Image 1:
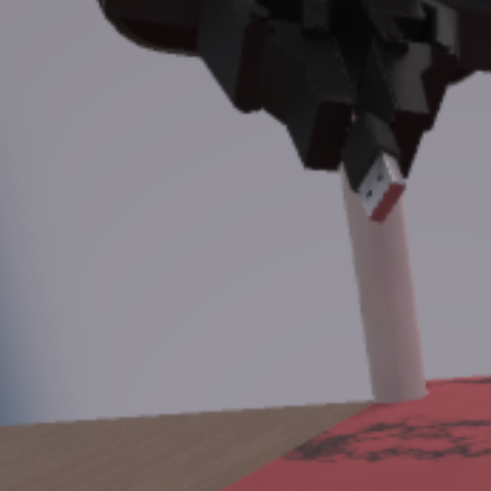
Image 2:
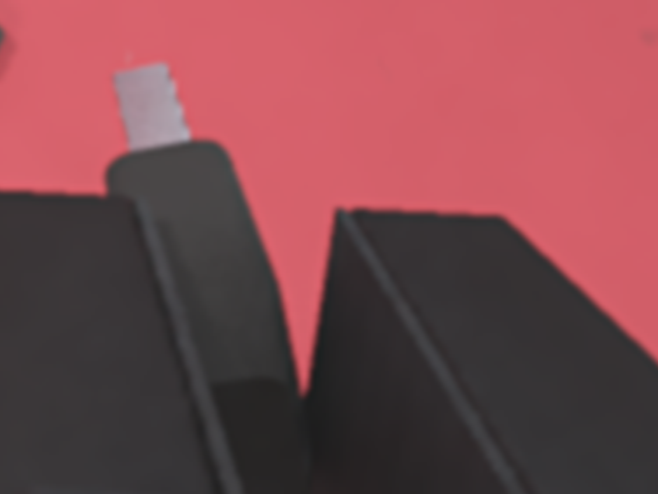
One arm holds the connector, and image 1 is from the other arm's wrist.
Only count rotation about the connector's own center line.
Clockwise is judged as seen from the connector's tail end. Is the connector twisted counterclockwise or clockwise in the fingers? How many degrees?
Counterclockwise, 17 degrees
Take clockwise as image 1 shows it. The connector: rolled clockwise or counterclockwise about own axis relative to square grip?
Clockwise
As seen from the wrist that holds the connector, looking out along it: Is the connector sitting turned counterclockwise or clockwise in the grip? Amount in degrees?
Counterclockwise, 17 degrees
